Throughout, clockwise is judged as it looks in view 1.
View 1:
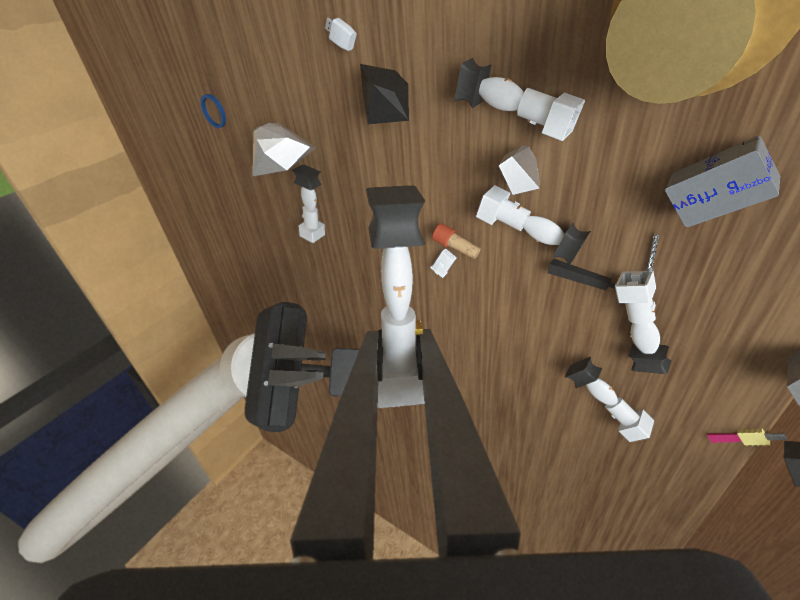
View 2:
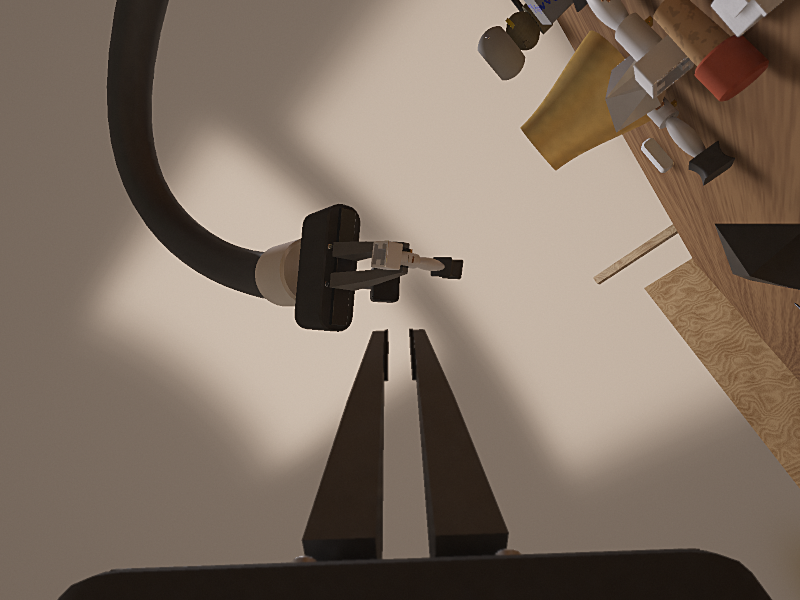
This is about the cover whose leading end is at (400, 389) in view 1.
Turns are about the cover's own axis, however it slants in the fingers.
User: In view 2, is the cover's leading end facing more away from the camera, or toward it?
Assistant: toward
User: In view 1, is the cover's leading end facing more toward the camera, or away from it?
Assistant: away
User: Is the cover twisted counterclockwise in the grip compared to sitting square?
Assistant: yes
